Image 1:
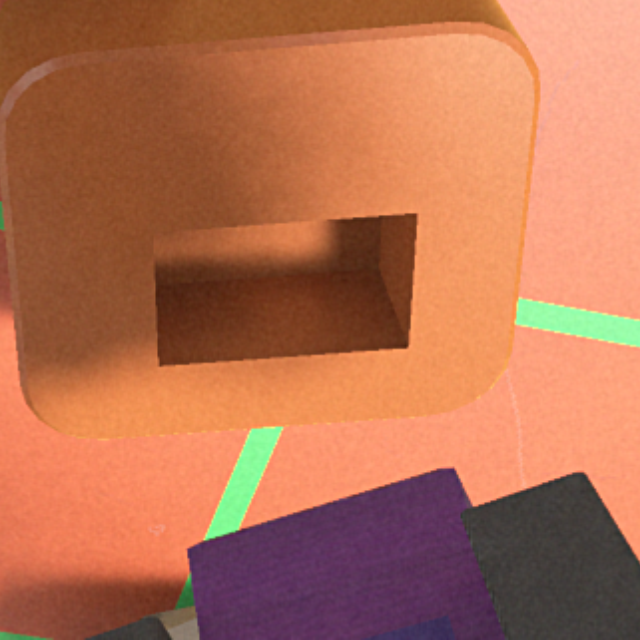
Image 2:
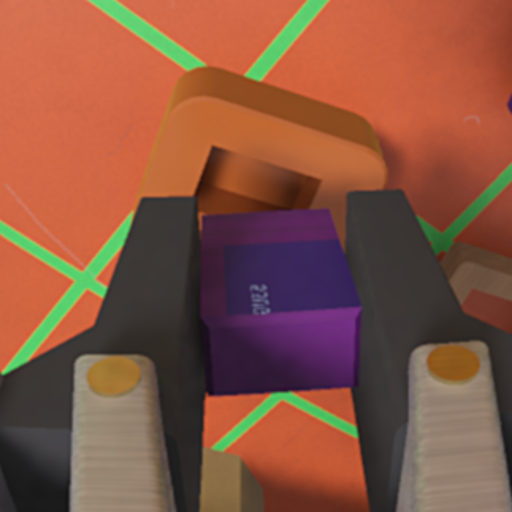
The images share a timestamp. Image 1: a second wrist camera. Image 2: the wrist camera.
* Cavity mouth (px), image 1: [284, 292]
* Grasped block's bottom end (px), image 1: [342, 544]
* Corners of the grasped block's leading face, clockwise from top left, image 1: [203, 540], [440, 468], [479, 548], [252, 614]
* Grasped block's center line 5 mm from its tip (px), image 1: [358, 613]
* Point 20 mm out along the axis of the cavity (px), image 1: [340, 489]
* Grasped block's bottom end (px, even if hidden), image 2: [265, 244]
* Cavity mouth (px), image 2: [254, 194]
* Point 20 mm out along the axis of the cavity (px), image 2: [256, 265]
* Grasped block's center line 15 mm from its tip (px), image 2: [274, 300]
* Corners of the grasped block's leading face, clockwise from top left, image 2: [208, 217], [321, 211], [321, 269], [211, 276]
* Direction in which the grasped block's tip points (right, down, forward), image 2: [-0.08, -0.31, 0.95]
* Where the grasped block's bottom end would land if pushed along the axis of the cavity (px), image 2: [263, 172]
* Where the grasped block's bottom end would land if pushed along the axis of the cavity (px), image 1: [284, 336]

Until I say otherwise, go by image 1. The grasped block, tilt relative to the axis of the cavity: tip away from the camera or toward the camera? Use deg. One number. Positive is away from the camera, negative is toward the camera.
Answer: -7

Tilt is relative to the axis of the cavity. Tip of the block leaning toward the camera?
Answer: Yes

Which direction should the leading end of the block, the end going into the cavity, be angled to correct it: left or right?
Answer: left

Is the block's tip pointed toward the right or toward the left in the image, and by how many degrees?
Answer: Toward the right, 2°

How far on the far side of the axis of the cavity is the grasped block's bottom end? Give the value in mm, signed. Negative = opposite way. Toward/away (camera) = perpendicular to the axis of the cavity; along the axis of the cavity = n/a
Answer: 4

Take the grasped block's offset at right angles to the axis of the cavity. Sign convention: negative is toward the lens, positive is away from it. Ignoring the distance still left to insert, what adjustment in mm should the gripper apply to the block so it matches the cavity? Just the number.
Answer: -4

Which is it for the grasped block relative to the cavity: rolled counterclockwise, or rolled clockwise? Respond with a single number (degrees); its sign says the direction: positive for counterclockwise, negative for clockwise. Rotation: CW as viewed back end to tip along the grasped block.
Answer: 21

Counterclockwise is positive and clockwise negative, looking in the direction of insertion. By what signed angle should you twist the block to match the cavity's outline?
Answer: -21°
